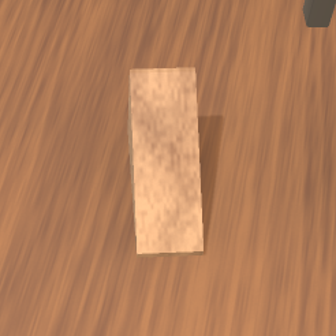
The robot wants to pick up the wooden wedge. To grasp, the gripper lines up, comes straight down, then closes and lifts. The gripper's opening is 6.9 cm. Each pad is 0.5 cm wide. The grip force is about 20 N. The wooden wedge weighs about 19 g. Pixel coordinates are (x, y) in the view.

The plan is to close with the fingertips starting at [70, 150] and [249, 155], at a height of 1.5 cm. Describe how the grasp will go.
It's held firmly, and lifts cleanly.
